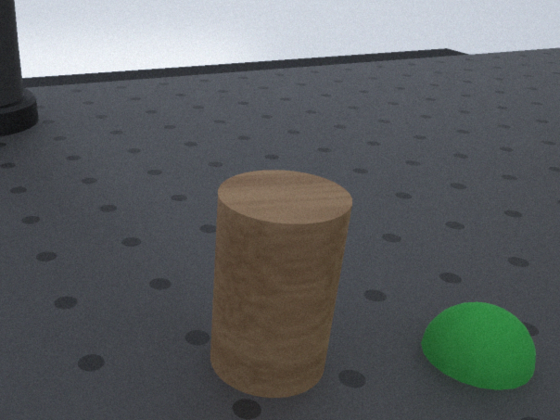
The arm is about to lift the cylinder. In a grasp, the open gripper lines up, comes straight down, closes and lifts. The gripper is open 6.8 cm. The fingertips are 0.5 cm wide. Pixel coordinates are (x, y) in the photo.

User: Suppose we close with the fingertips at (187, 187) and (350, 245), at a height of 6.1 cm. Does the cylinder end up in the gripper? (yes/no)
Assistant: yes
